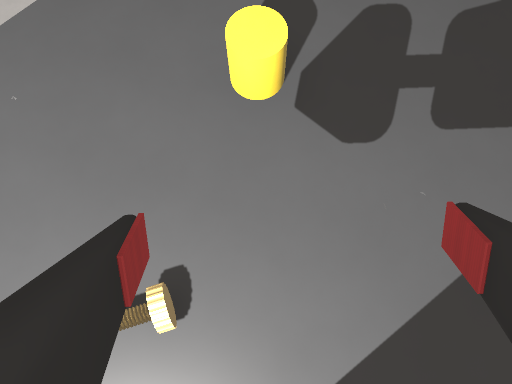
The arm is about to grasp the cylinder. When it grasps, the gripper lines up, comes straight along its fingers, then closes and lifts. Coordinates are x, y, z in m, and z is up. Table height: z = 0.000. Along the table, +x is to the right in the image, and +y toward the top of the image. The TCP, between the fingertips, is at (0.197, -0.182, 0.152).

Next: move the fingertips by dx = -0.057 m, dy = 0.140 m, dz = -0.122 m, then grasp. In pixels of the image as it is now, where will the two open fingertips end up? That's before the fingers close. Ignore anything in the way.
(118, 70) and (267, 64)

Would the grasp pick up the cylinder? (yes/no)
no
